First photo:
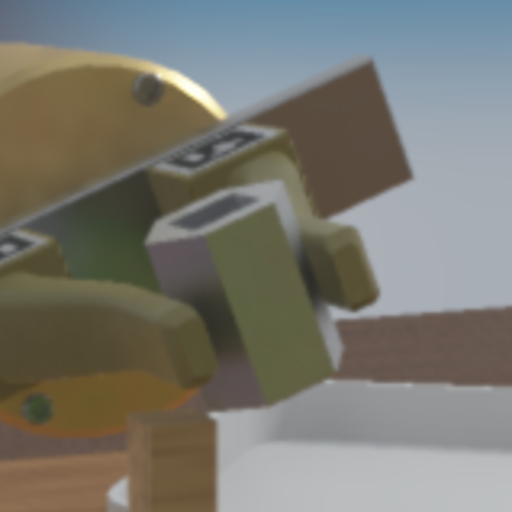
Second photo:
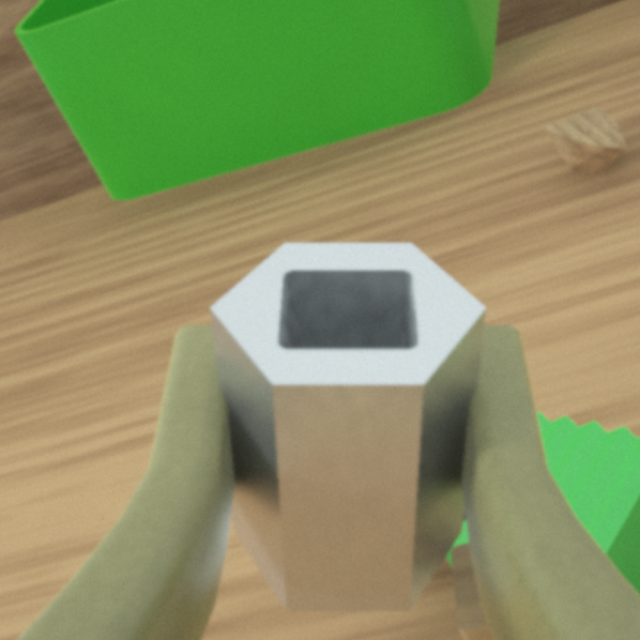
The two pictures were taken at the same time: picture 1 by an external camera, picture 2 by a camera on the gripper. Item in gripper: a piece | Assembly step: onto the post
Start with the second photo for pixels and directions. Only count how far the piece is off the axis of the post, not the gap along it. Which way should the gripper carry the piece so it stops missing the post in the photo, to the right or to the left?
It should carry it to the right.
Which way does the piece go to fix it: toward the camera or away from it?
Toward the camera, 8.1 mm.
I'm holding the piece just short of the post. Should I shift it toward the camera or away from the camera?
I should shift it toward the camera.
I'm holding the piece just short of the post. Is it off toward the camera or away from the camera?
It's off away from the camera.
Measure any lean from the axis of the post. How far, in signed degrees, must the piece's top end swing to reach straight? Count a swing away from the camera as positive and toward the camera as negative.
+7°
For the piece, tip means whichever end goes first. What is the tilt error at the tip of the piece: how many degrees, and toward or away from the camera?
7° away from the camera
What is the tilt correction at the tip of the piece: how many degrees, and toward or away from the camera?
7° toward the camera
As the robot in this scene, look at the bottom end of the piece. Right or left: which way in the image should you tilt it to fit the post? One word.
right
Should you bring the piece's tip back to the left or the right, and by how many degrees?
The right, 19°
